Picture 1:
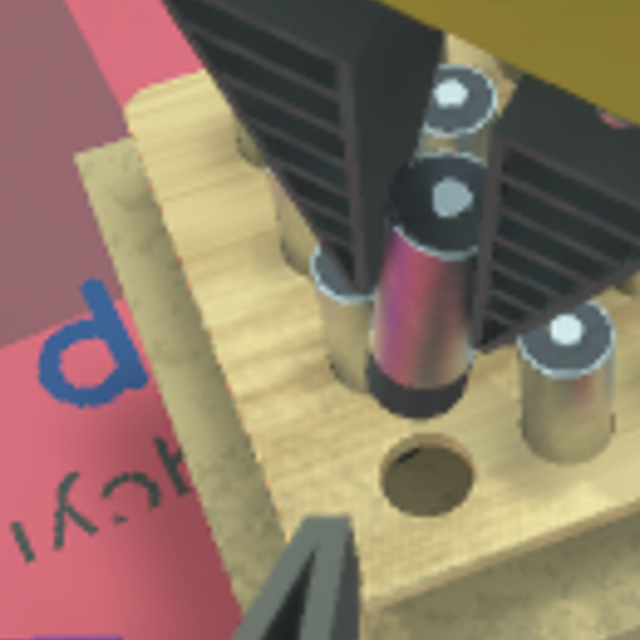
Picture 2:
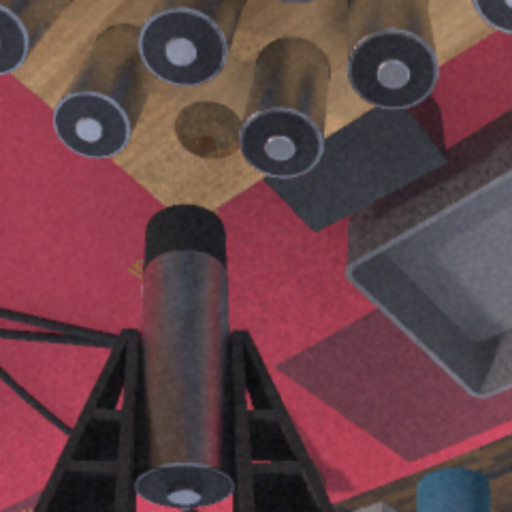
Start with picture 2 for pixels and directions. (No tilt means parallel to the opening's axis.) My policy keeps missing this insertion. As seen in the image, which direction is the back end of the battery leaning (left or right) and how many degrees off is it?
Right, 11 degrees
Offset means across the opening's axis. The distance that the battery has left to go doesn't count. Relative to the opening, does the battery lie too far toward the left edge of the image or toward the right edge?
It lies too far toward the right edge.
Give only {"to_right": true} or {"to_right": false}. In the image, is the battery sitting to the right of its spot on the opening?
{"to_right": true}
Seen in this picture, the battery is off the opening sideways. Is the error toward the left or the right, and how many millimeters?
Toward the right, 1 mm
